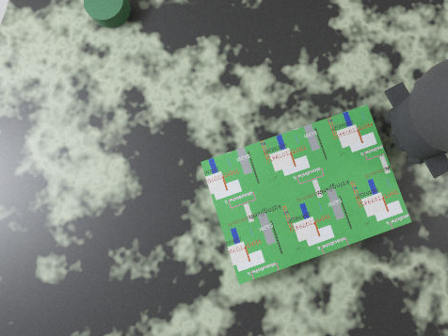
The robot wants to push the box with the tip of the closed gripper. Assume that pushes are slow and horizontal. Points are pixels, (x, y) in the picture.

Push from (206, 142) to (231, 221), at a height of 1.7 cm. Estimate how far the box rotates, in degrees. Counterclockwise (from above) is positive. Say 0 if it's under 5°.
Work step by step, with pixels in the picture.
In the picture, it goes mostly down.
The center of mass is at (305, 191).
The push's line passes left of the center of mass.
Pushing down, left of the center of mass, turns it counterclockwise.
Answer: 31
